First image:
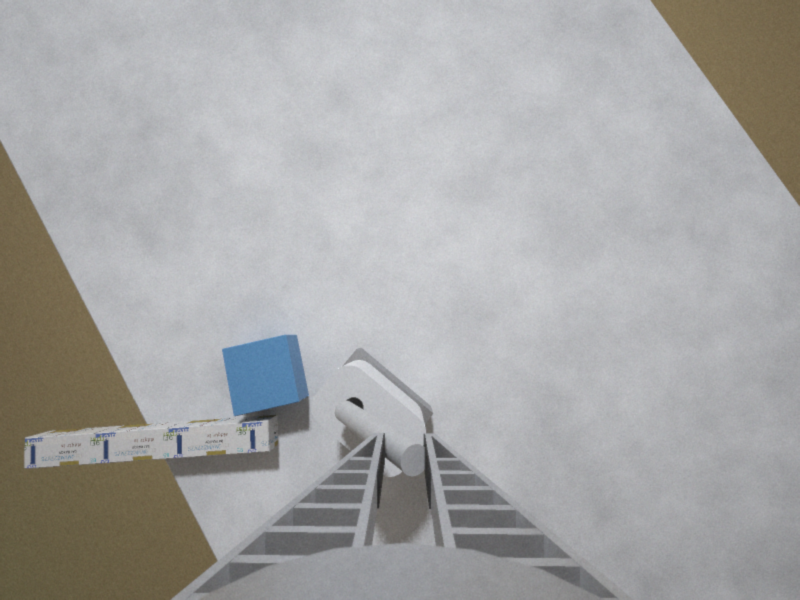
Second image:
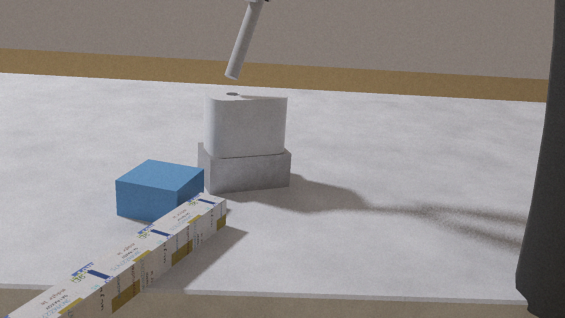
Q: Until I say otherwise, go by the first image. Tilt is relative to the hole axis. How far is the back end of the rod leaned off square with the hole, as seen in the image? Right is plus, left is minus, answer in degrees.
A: 27°
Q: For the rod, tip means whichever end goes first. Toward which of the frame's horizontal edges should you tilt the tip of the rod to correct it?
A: Toward the bottom edge
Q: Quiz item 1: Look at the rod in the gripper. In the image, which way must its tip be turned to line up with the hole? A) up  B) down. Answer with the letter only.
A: B
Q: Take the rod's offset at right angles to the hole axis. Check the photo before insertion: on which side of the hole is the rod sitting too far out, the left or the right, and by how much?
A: The left, 3.0 mm
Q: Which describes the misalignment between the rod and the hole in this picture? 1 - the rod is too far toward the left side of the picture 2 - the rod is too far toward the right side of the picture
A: 1
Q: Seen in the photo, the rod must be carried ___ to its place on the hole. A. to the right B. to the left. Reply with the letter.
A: A
